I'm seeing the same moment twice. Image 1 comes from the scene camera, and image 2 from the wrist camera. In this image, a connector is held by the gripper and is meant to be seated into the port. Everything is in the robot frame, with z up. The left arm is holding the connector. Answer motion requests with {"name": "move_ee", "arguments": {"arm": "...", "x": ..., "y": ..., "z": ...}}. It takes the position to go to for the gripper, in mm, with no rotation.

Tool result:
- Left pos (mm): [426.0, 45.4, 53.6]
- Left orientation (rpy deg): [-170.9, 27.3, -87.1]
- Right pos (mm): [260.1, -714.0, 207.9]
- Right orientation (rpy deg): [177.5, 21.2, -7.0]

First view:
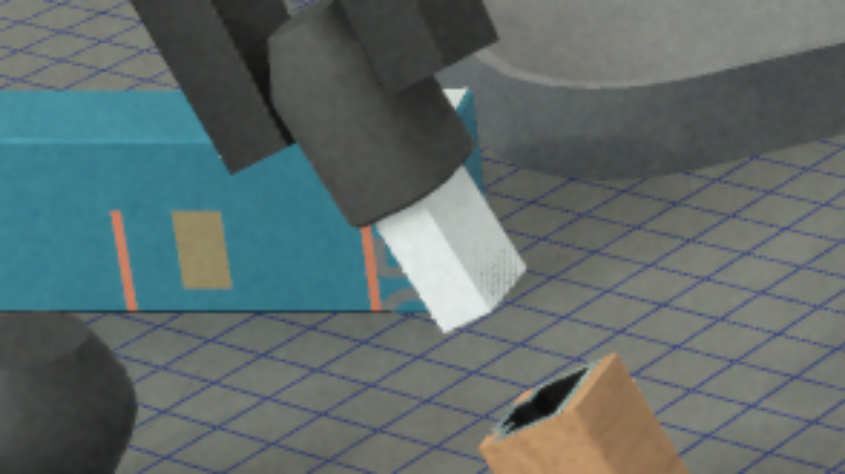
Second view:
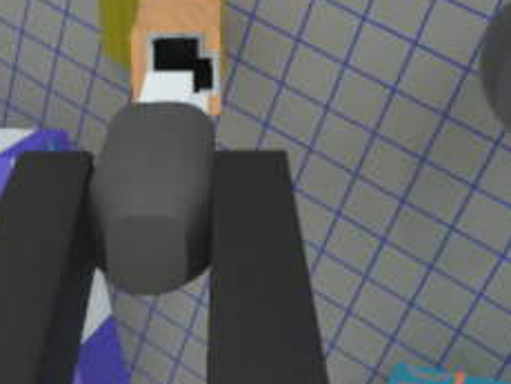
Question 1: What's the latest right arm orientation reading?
[177.5, 21.2, -7.0]
